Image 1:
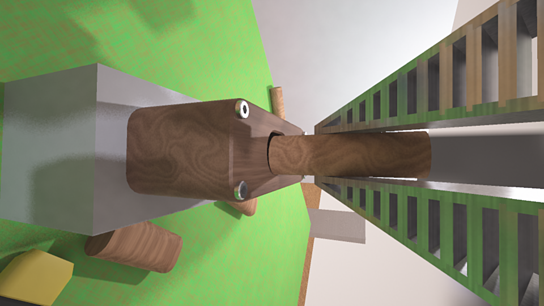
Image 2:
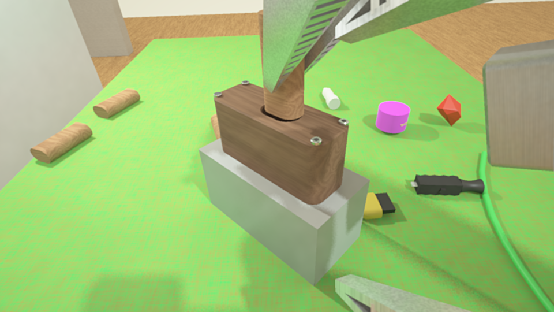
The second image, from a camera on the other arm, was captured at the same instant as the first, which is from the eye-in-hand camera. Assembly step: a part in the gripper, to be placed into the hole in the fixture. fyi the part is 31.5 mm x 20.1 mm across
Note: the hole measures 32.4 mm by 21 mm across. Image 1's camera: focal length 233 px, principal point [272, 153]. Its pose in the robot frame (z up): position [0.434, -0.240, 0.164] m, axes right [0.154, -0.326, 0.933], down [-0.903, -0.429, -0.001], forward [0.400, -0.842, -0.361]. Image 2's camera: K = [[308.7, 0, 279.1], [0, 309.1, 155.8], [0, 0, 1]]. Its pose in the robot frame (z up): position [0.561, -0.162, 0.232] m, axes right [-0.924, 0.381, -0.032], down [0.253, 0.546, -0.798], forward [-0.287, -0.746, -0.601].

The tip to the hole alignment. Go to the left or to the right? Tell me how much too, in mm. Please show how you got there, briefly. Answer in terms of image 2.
Tip at [284, 110], hole at [281, 111]
Gap along the axis ≈ 0.8 mm
Pushed straight in, it lands at [284, 111]
Its miss has a component of 3.0 px to the right
Scale that way ≈ 1.36 px/mm
Offset = 3.0 / 1.36 = 2.2 mm
So: left, 2.2 mm
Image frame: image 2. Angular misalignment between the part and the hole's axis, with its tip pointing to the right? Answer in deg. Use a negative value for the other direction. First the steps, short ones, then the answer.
Tip at [284, 110]
10 mm back along its center line: [283, 97]
If it were straight, that would be at [283, 97]
The difference has a component of 0.1 px to the left
At about 1.4 px/mm, that's 0.1 / 1.4 = 0.1 mm
Its rear end leans asin(0.1 / 10) = 1° that way, so its tip points to the right
So: 1
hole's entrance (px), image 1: [278, 152]
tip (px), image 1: [279, 155]
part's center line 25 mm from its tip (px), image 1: [326, 155]
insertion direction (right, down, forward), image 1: [-0.93, 0.00, 0.36]
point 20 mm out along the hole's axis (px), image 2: [280, 85]
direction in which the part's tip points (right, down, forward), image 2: [0.04, 0.80, 0.60]
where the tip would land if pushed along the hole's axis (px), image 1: [277, 155]
